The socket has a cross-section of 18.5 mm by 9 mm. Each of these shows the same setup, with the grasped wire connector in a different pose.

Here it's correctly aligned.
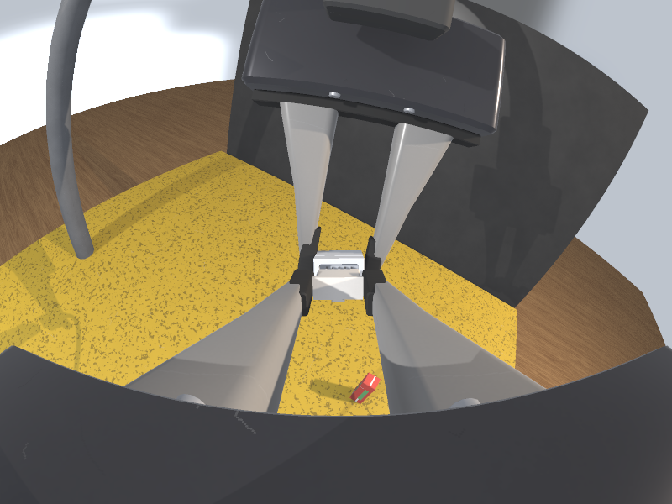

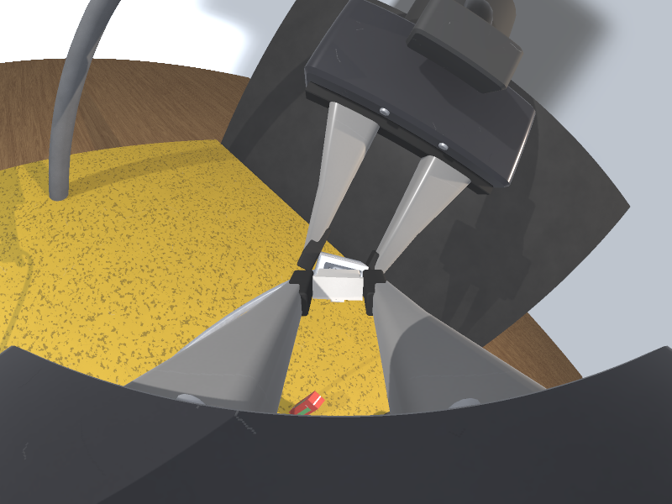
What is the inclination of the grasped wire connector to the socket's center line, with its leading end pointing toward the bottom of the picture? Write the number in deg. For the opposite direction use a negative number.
-5

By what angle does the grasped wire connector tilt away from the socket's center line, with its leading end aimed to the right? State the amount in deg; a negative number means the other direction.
7

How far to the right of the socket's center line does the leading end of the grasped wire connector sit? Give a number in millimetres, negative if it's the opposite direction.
-2.6
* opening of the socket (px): [341, 275]

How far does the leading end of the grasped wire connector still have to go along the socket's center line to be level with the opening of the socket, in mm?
Hard to tell when looking along the axis: about 5 to 20 mm. A look from the side would settle it.

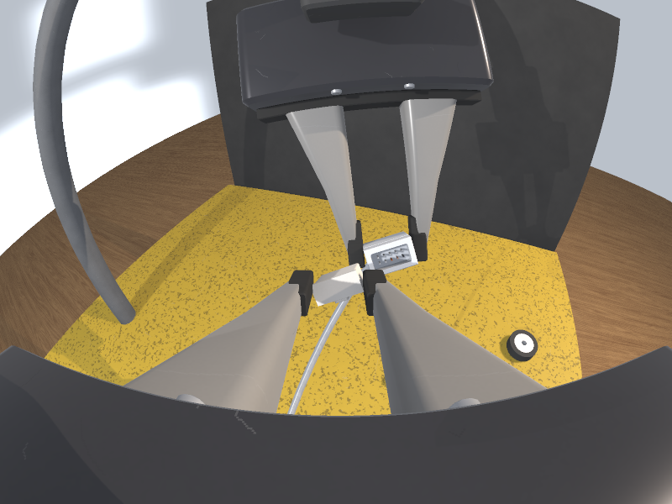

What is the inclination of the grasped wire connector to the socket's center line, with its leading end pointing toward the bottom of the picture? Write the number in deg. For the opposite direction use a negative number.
-1

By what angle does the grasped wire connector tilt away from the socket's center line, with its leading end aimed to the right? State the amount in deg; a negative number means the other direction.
6

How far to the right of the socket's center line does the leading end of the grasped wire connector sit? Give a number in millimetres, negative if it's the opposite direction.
-22.5
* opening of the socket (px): [391, 257]

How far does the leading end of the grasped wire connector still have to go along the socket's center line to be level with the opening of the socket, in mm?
Hard to tell when looking along the axis: about 7 to 22 mm. A look from the side would settle it.

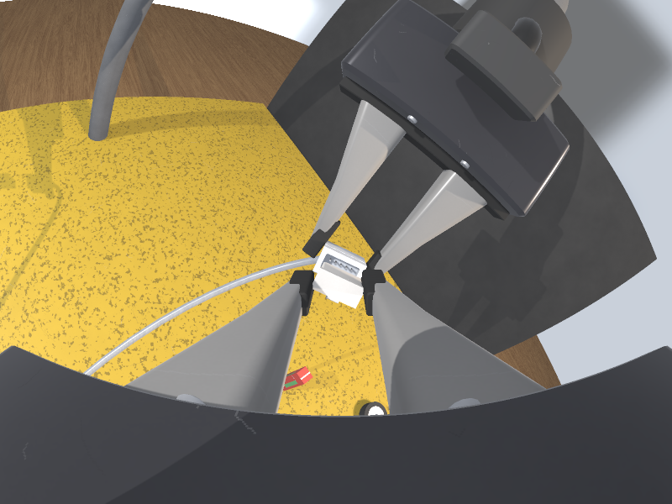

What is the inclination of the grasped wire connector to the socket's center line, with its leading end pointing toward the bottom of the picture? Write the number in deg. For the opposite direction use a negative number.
0

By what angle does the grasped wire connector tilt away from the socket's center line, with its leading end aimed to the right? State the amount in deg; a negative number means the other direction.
0

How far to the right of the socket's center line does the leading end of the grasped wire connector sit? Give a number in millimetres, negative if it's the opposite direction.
-0.2
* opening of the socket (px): [339, 269]

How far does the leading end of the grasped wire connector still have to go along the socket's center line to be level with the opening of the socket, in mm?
Hard to tell when looking along the axis: about 12 to 28 mm. A look from the side would settle it.

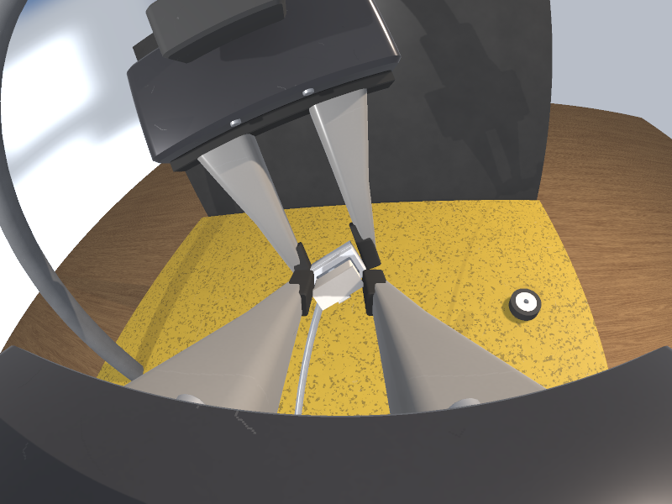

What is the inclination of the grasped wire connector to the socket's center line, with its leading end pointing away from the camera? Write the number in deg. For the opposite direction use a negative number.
0

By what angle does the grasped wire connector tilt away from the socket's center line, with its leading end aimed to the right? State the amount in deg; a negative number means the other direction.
0

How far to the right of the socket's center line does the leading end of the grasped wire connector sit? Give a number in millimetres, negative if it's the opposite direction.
-0.1
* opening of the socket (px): [337, 275]
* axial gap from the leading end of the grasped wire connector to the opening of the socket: 4.3 mm

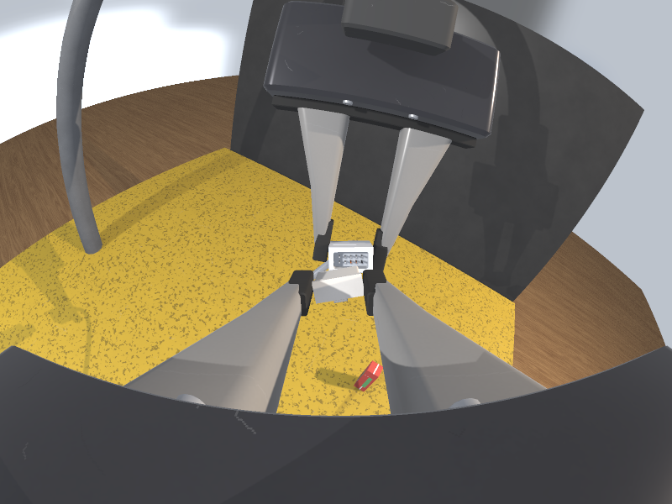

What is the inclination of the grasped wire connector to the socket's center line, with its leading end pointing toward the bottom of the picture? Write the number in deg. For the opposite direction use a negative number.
0

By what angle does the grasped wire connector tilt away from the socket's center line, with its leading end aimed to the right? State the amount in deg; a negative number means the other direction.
0

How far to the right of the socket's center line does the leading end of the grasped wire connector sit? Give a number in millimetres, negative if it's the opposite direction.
-5.9
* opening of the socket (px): [350, 260]

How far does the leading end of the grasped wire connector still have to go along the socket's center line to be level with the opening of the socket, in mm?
Hard to tell when looking along the axis: about 21 to 37 mm. A look from the side would settle it.

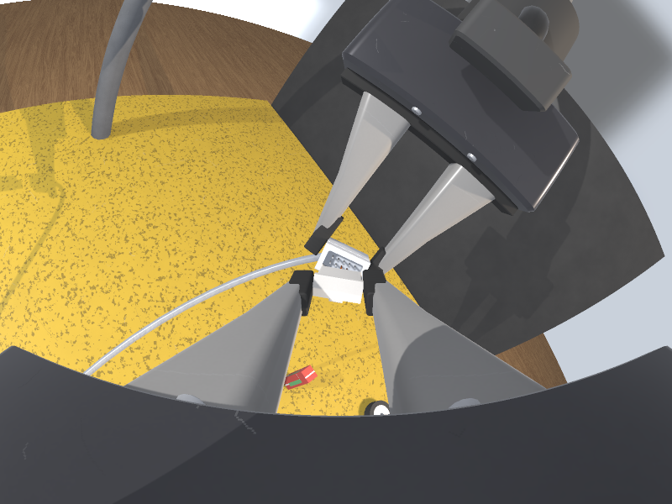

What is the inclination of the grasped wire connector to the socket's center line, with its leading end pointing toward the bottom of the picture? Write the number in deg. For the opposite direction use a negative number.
-1

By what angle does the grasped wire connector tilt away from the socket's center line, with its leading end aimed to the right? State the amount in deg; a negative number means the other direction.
2

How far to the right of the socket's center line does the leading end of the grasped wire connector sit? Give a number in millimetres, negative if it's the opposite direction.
-0.7
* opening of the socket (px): [342, 266]

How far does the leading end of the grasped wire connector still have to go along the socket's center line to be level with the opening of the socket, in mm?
Hard to tell when looking along the axis: about 8 to 23 mm. A look from the side would settle it.

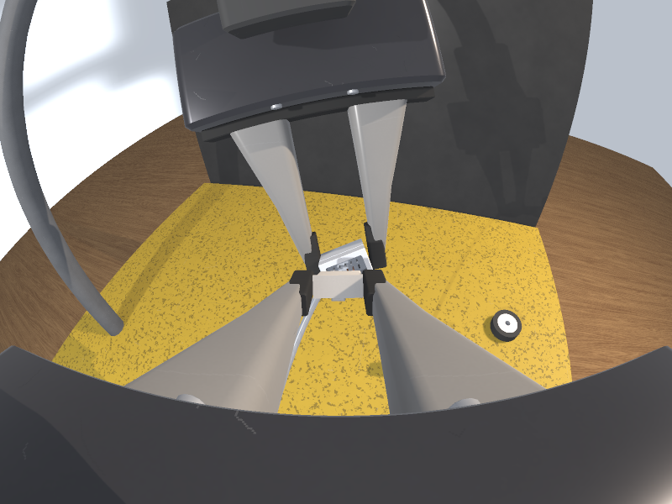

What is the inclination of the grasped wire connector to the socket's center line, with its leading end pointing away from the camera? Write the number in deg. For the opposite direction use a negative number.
10

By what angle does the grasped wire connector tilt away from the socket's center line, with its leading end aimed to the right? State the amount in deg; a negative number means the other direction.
3

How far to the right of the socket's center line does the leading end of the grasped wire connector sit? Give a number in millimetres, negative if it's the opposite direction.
-3.1
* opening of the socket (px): [346, 270]
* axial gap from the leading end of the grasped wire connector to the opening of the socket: 11.7 mm
